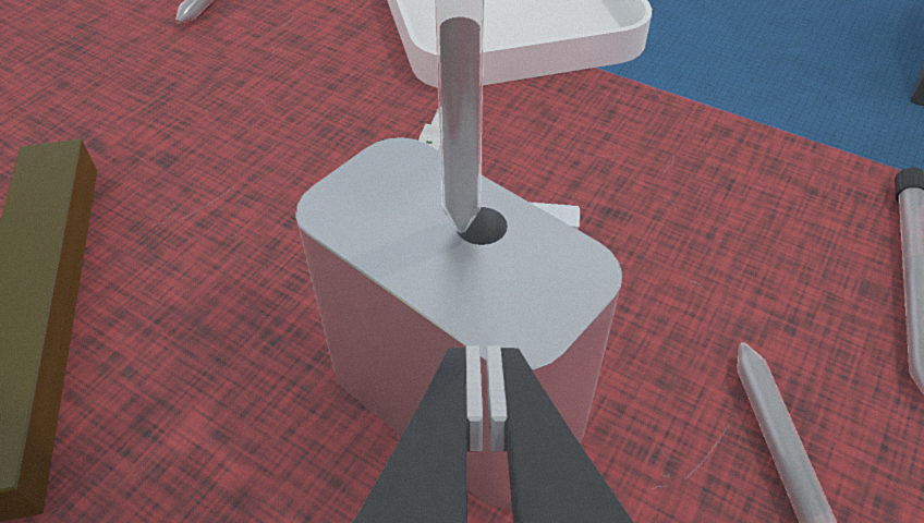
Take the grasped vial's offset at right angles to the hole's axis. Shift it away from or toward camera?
Away

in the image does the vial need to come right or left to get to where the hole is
right

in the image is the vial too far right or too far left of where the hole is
too far left
